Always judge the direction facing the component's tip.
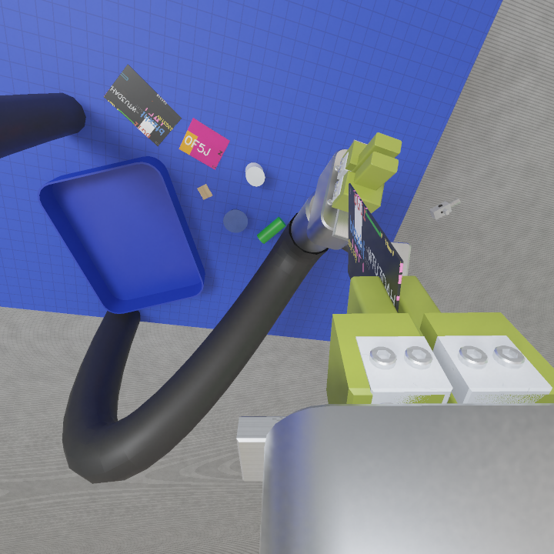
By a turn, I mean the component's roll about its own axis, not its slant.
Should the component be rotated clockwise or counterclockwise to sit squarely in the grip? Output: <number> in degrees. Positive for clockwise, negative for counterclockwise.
-4.7
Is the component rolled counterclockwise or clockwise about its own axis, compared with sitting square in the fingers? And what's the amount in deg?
4.7 degrees clockwise
